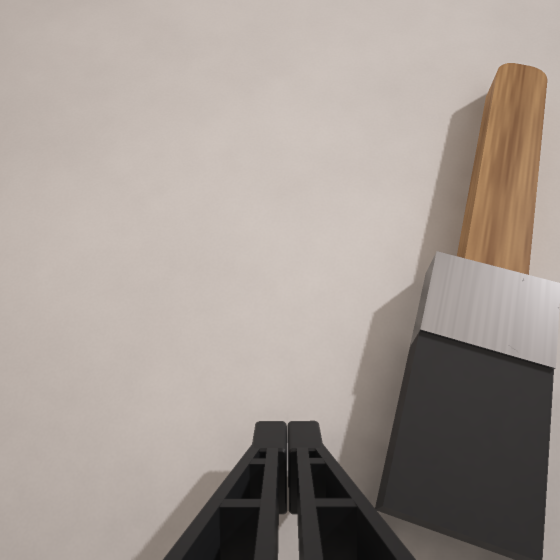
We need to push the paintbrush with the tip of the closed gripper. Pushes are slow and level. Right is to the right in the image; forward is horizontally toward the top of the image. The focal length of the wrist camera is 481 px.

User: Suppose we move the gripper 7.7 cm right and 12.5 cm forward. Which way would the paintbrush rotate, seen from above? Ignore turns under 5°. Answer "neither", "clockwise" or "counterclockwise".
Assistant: neither
